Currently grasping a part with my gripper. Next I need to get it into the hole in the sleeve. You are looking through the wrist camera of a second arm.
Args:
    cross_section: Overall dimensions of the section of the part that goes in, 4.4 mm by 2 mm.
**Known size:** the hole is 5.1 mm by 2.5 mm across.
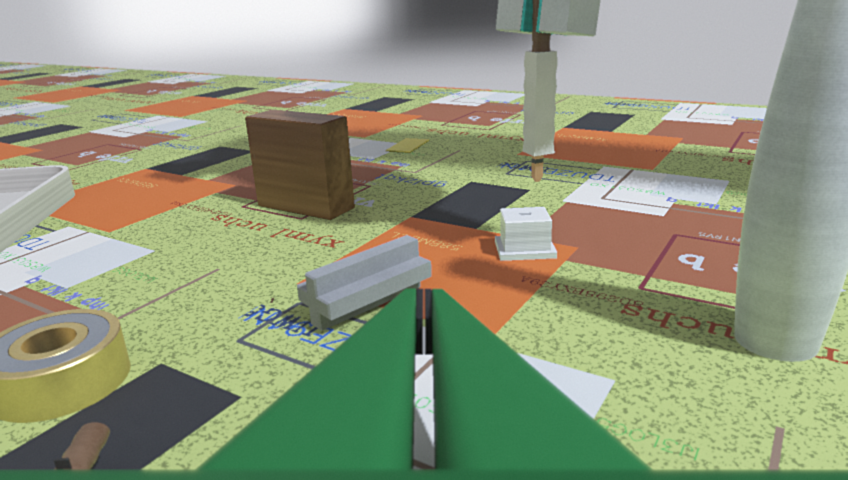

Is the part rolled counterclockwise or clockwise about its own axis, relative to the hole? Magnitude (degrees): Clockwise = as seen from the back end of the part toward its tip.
Unclear from this view: probably between 5° counterclockwise and 46° counterclockwise. A closer look or another angle would help.
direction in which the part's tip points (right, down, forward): [0.04, 0.92, 0.38]
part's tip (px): [537, 181]
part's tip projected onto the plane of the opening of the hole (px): [536, 210]
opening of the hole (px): [525, 214]
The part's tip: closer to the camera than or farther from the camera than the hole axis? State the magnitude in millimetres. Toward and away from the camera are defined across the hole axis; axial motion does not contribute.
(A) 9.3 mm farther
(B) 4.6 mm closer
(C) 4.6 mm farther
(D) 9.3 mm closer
C
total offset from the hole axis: 6.3 mm
